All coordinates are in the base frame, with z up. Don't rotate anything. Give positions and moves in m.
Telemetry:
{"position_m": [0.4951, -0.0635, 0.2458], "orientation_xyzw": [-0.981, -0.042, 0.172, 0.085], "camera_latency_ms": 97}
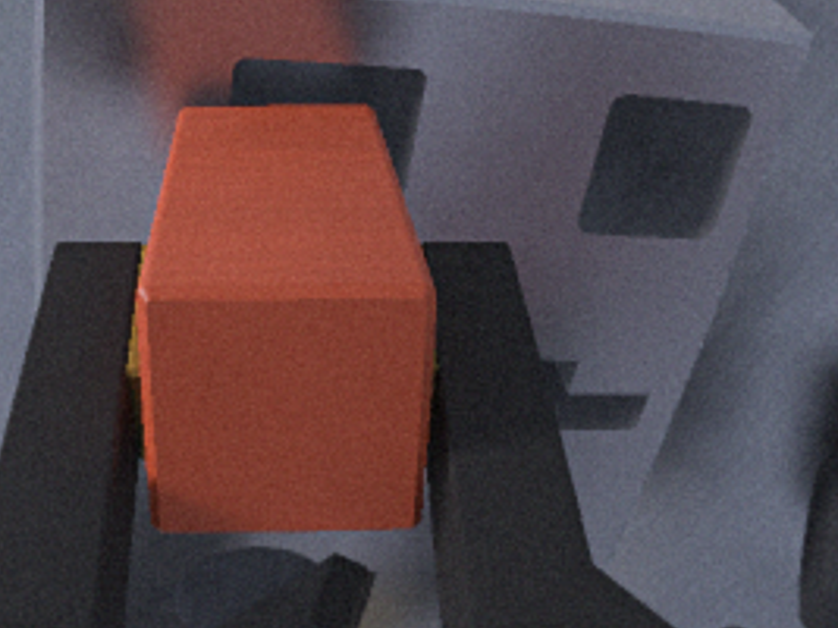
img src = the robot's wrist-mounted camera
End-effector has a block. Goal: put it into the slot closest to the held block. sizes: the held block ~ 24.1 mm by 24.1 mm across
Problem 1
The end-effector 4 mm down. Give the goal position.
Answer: [0.4951, -0.0635, 0.2418]
